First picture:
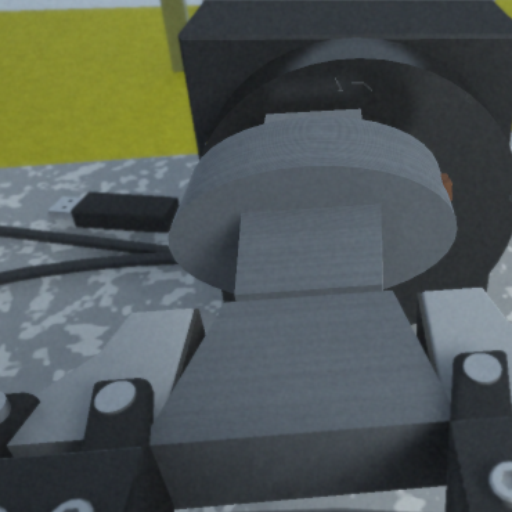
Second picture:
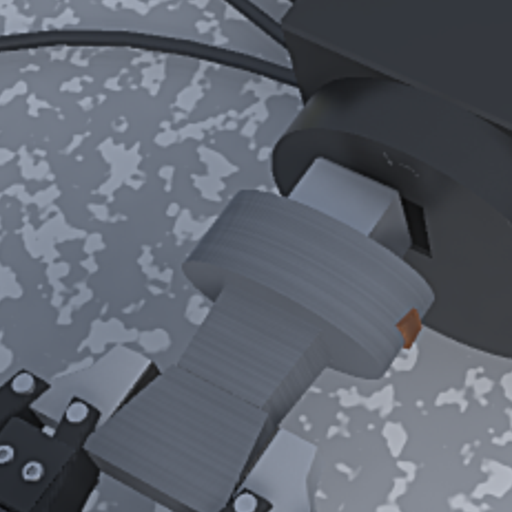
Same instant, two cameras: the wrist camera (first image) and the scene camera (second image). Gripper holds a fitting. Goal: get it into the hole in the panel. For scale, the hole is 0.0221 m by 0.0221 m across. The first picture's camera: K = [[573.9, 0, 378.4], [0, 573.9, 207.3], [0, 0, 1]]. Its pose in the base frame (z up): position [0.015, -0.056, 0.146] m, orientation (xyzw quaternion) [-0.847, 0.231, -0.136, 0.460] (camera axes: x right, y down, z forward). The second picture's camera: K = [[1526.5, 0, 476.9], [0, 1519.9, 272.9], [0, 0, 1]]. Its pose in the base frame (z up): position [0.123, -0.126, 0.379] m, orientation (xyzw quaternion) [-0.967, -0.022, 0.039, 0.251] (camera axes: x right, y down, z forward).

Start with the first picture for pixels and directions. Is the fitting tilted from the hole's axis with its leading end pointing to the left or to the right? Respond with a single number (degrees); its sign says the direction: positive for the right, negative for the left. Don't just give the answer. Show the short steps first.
Leading end at (317, 151)
50 mm back along its center line: (313, 287)
If it were straight, that would be at (313, 287)
The difference has a component of 0.0 px to the left
At about 5.98 px/mm, that's 0.0 / 5.98 = 0.0 mm
Its back end leans asin(0.0 / 50) = 0° that way
=> 0
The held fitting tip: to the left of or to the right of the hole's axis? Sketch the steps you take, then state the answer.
Leading end at (317, 151), hole at (322, 183)
Gap along the axis ≈ 3.9 mm
Pushed straight in, it lands at (318, 144)
Its miss has a component of 5.5 px to the left
Scale that way ≈ 3.99 px/mm
Offset = 5.5 / 3.99 = 1.4 mm
=> Left
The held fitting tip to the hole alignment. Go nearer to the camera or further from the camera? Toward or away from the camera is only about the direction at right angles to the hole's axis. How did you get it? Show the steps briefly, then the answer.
The first picture: leading end at (317, 151), hole at (322, 183)
The second picture: leading end at (367, 199), hole at (384, 213)
Let g be the gap along the axis, d the offset away from the first picture's camera, and s the offset to the right in the first picture
s ≈ -1.4 mm
In the first picture it looks -7.8 mm out along the axis: 0.51 g + 0.86 d + 0.01 s = -7.8
In the second picture it looks -0.4 mm out along the axis: 0.92 g + 0.37 d - 0.13 s = -0.4
Solving: g = 4.0 mm, d = -11.4 mm
=> Further
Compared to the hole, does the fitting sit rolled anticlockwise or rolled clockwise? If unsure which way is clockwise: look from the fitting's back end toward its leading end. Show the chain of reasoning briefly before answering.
Across its leading end, its midline runs from (274, 154) to (360, 148)
Matched to the hole, that would run from (274, 152) to (360, 150)
So it's rolled about 3° anticlockwise
=> Anticlockwise
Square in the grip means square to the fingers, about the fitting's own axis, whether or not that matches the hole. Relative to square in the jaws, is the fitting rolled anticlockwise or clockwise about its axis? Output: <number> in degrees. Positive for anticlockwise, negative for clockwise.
0
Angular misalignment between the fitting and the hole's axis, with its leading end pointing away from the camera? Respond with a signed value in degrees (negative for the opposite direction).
0
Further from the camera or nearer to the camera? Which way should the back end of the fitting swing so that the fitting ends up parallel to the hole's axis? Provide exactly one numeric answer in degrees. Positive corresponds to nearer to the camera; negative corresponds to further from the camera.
0
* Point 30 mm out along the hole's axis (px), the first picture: (321, 254)
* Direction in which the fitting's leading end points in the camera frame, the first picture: [-0.07, -0.54, 0.84]
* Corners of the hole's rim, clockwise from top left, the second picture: (338, 169), (419, 207), (428, 255), (351, 218)
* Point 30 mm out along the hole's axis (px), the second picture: (315, 311)
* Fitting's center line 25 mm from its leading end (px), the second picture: (307, 282)
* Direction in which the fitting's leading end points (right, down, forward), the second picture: [0.50, -0.77, 0.39]
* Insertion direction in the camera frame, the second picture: [0.50, -0.77, 0.39]
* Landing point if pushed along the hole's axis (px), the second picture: (376, 186)
